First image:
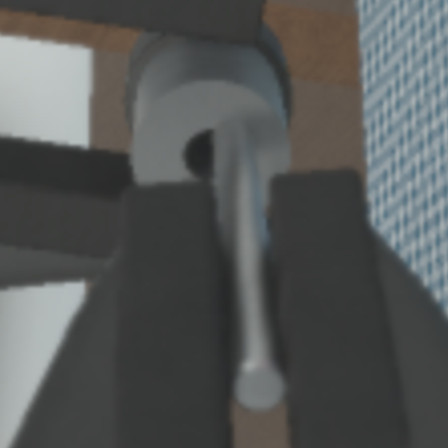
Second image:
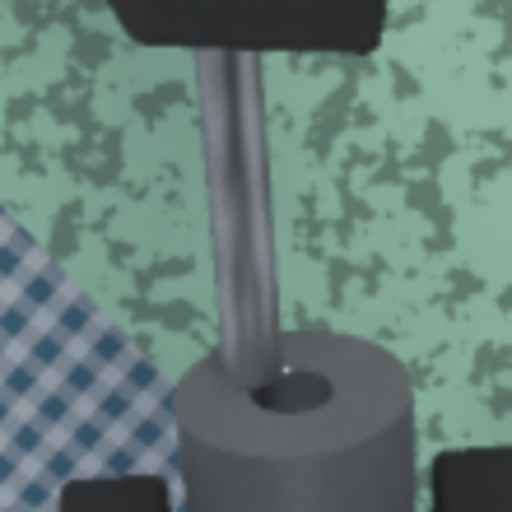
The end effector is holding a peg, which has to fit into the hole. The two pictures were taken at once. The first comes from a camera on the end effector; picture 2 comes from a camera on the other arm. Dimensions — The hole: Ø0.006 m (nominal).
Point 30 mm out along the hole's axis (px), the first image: [216, 275]
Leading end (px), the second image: [254, 376]
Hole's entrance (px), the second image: [292, 390]
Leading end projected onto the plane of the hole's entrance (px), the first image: [232, 135]
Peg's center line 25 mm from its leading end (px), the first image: [243, 232]
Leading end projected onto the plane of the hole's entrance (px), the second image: [254, 379]
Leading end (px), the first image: [232, 136]
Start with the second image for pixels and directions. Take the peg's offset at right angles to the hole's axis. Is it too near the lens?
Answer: No
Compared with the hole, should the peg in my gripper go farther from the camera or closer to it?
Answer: It should go closer to the camera.
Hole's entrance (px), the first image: [211, 155]
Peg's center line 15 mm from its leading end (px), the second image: [238, 189]
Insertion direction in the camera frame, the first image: [-0.02, -0.32, 0.95]
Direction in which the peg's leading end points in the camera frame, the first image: [-0.03, -0.33, 0.94]
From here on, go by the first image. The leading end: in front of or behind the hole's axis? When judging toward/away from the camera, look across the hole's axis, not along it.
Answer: In front
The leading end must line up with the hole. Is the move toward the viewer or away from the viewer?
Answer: Away
